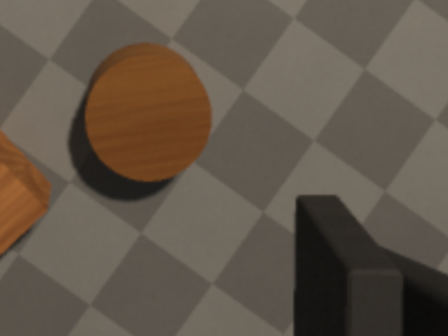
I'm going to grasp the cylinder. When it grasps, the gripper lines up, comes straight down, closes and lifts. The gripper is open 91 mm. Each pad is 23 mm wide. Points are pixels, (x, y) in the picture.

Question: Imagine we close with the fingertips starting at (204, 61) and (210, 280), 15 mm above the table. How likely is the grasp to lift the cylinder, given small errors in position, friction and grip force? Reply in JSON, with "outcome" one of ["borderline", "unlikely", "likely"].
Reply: {"outcome": "unlikely"}
